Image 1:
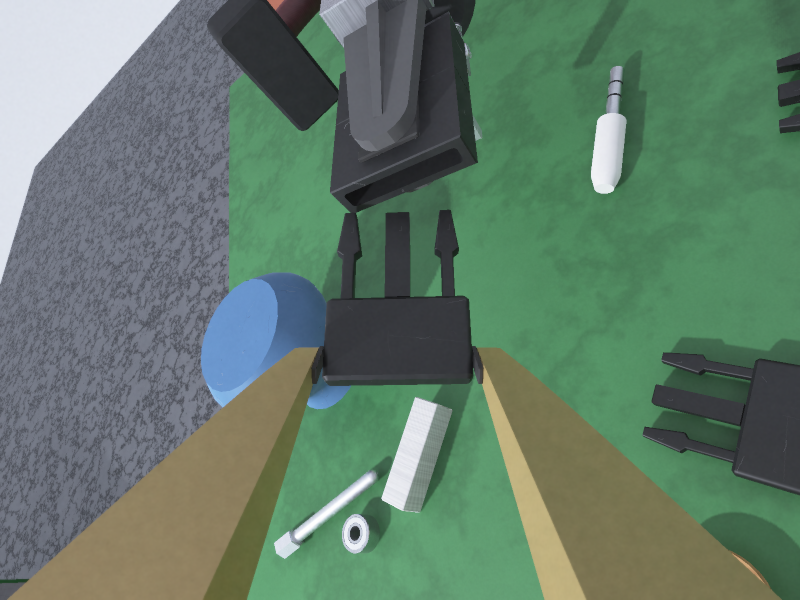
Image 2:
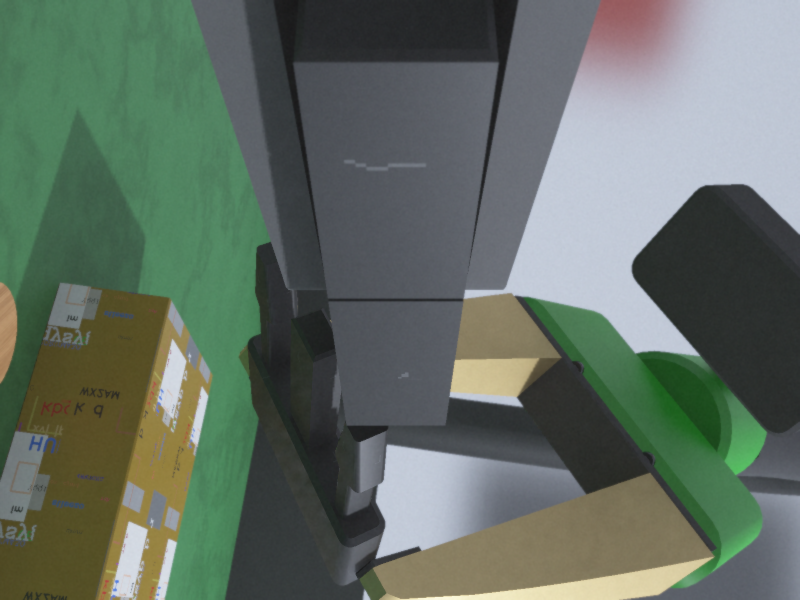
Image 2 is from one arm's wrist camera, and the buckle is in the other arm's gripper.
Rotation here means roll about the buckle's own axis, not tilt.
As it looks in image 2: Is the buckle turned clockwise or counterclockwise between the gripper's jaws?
Clockwise
